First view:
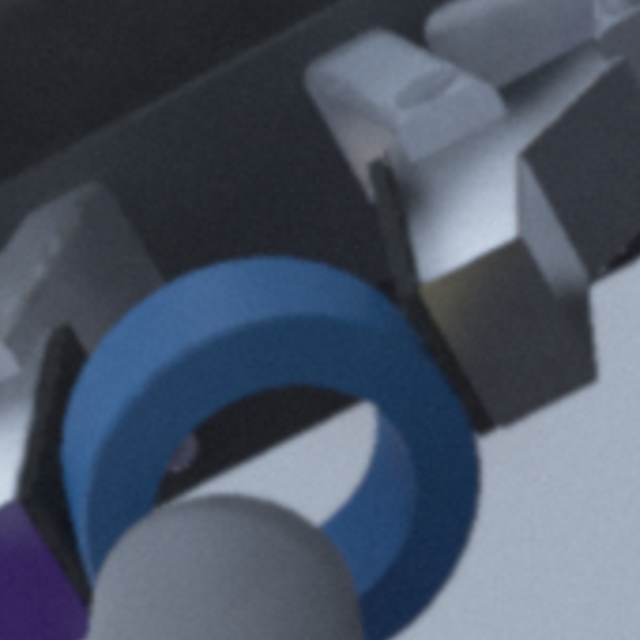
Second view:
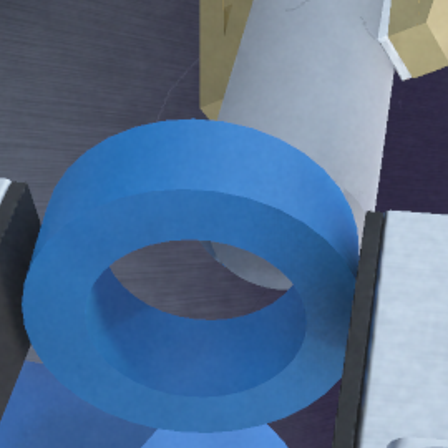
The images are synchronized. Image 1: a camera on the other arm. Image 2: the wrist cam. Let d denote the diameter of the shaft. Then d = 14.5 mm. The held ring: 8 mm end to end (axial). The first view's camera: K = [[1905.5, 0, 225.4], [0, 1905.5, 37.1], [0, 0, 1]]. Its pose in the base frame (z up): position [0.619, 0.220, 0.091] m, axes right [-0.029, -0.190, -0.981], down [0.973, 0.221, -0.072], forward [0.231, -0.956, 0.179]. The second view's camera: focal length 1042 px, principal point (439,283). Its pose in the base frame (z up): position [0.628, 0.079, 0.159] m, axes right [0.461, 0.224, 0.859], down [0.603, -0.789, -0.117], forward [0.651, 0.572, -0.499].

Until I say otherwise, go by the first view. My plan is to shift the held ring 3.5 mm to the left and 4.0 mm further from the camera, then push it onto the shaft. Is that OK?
No. Swing the held ring's rear end 11° to the right and 3° further from the camera, pivoting on its leading end. Then make that move, and push it straight on.
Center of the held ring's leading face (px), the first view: (286,507)
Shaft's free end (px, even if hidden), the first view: (225,596)
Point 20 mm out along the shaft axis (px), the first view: (225,439)
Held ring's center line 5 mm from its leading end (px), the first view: (266,464)
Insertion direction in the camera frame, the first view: [0.00, 0.23, -0.97]
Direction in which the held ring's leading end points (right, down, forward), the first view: [0.20, 0.27, -0.94]
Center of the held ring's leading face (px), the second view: (205,247)
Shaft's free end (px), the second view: (277,246)
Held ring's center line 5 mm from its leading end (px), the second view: (201,291)
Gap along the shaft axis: 2.4 mm
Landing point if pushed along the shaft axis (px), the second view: (212,224)
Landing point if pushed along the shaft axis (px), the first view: (287,528)
